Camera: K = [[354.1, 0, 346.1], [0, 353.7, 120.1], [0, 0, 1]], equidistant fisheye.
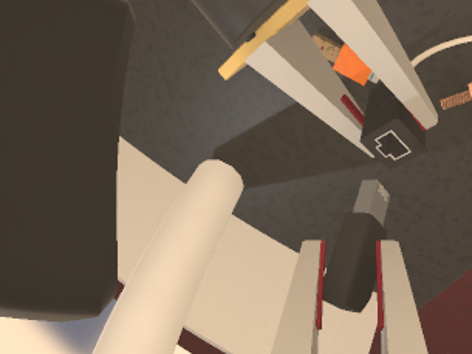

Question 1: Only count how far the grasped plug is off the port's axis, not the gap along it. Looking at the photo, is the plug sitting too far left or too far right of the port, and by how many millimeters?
Too far left, 5 mm

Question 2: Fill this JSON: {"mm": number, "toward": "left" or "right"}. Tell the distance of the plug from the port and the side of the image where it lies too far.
{"mm": 5, "toward": "left"}

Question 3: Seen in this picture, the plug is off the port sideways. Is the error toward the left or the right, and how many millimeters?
Toward the left, 5 mm

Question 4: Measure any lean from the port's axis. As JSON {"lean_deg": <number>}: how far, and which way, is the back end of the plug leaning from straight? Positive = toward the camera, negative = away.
{"lean_deg": -15}

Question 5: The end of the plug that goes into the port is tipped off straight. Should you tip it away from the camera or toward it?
away

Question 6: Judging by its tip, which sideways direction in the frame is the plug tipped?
Right

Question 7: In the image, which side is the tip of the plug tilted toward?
Right

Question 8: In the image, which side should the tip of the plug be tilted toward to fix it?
Left

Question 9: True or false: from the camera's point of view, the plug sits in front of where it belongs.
False

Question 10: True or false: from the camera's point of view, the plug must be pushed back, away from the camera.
False

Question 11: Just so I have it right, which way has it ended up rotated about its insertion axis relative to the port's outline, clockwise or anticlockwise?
Clockwise
